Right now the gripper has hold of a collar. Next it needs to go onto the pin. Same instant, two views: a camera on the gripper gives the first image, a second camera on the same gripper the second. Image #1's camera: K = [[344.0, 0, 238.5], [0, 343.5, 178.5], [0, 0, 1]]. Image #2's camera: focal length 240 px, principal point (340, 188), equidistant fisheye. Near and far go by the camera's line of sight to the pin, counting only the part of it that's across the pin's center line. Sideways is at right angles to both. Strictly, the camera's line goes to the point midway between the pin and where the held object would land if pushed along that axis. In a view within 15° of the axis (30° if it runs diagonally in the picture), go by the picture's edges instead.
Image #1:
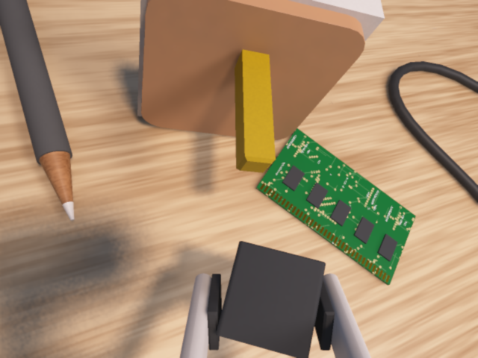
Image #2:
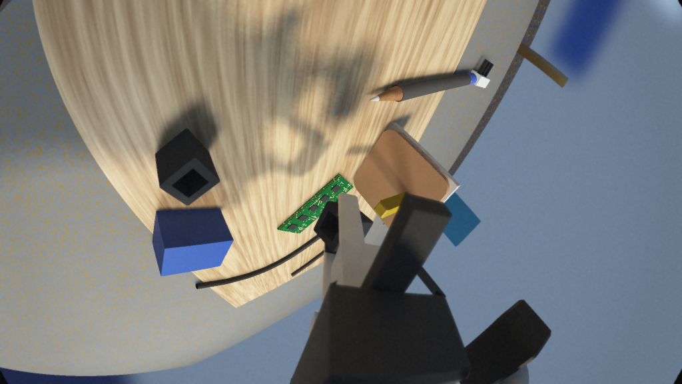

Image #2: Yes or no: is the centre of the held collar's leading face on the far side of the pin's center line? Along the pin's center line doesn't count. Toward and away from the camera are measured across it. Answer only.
yes

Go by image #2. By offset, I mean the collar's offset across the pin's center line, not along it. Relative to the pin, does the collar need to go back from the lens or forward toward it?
Forward toward the lens, 3.7 mm.

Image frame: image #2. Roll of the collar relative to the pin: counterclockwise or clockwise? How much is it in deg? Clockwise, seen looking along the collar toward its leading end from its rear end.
counterclockwise, 17 deg

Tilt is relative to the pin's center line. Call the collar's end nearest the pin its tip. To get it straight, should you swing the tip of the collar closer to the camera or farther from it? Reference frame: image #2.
closer

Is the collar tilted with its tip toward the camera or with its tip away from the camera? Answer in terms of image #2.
It's tilted 8° with its tip away from the camera.
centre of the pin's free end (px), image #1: (255, 167)
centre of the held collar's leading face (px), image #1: (278, 253)
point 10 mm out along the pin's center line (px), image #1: (256, 199)
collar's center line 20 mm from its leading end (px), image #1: (261, 333)
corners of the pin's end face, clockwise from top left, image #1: (247, 160), (271, 163), (262, 172), (240, 170)
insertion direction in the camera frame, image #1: [-0.02, -0.93, 0.37]
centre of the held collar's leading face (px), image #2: (354, 226)
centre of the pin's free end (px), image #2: (380, 209)
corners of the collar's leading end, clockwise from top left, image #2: (351, 203), (374, 222), (357, 250), (337, 230)
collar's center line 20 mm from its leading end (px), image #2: (332, 225)
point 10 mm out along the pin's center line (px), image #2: (371, 213)
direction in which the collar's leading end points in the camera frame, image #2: [0.68, 0.13, 0.72]
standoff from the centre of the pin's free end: 25.2 mm
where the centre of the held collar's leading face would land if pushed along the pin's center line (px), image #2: (378, 216)
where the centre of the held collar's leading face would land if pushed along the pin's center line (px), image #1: (273, 165)

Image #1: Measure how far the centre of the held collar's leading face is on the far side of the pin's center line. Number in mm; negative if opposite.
-0.3
